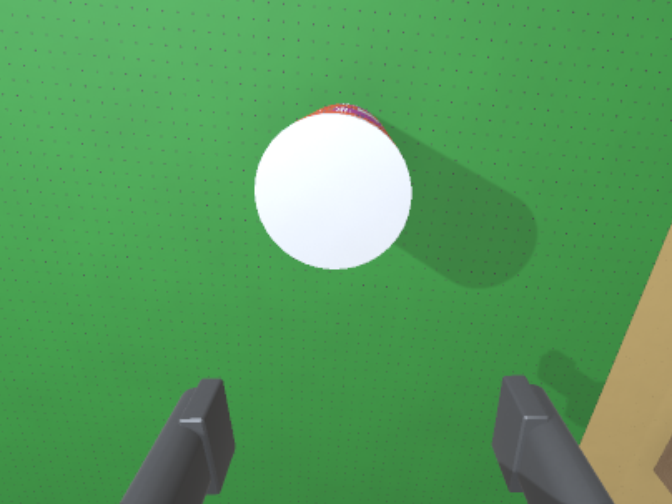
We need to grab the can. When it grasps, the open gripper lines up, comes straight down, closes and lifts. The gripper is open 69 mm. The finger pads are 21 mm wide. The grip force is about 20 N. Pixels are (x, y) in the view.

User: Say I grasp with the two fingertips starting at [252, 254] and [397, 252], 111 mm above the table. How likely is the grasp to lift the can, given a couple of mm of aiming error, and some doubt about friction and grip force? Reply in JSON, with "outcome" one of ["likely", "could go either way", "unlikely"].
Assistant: {"outcome": "unlikely"}
